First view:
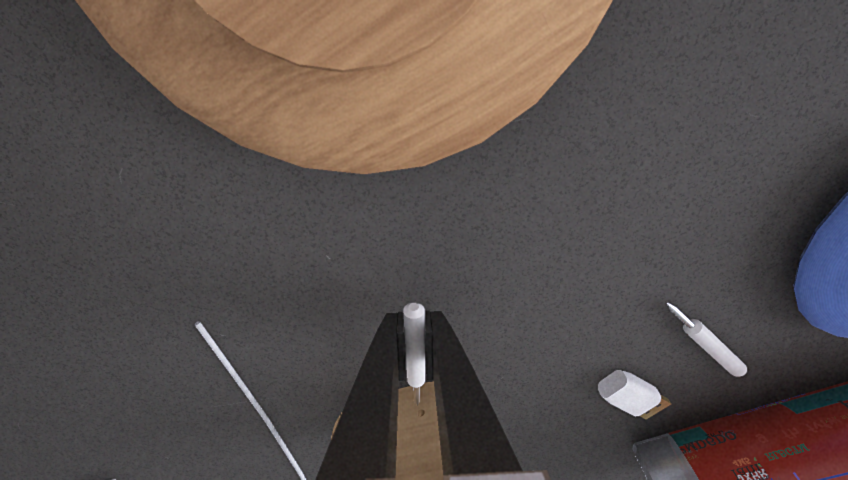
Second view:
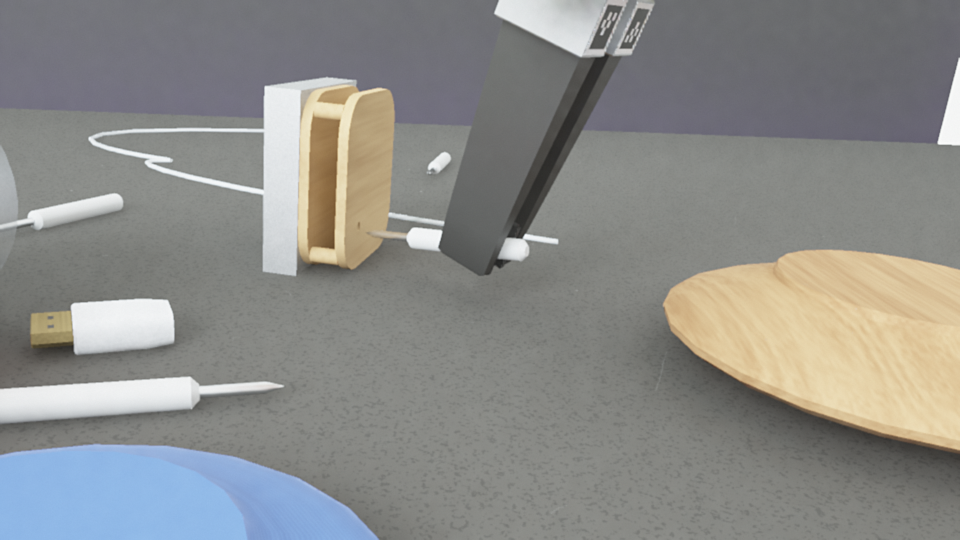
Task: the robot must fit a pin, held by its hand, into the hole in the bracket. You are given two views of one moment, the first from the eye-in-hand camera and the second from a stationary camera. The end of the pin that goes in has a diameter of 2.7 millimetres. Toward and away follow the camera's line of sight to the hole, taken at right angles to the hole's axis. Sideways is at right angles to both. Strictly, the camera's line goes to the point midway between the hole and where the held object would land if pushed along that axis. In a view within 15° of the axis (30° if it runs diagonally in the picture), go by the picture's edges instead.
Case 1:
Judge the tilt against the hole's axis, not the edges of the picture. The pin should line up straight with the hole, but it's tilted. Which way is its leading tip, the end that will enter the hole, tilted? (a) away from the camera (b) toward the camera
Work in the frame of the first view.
a
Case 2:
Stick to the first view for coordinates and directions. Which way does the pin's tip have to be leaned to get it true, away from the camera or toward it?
Toward
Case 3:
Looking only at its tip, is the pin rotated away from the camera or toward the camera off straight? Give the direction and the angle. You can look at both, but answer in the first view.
Away from the camera, 13°
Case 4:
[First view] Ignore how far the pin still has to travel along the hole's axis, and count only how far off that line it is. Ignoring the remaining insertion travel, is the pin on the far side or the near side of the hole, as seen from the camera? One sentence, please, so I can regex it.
It is on the far side.
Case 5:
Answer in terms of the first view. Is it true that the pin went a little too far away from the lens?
Yes
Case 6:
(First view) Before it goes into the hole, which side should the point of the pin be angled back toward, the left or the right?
It should be angled back toward the right.
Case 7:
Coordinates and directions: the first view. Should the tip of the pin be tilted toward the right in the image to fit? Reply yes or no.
yes
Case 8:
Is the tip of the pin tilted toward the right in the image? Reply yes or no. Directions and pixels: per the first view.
no
